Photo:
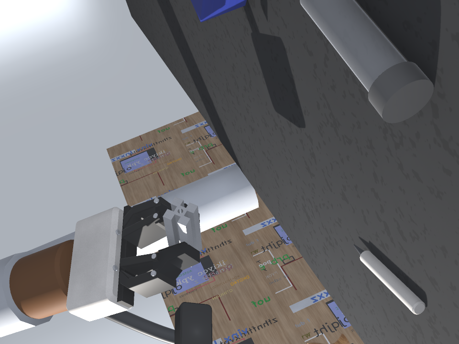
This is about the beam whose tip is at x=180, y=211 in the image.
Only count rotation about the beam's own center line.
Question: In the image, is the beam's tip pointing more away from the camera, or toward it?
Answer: Toward
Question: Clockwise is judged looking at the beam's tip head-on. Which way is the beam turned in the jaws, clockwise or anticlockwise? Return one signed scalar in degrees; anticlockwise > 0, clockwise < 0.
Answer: -28
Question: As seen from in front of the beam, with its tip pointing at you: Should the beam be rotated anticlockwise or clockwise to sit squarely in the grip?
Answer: Anticlockwise
